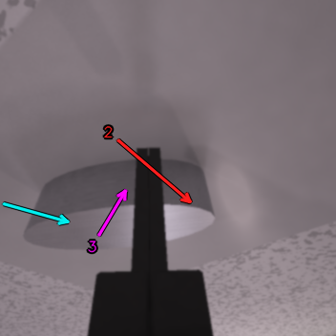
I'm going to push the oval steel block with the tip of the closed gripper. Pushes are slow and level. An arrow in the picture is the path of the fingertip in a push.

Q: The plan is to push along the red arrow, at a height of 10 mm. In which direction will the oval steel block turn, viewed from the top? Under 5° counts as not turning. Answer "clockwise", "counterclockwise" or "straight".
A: clockwise
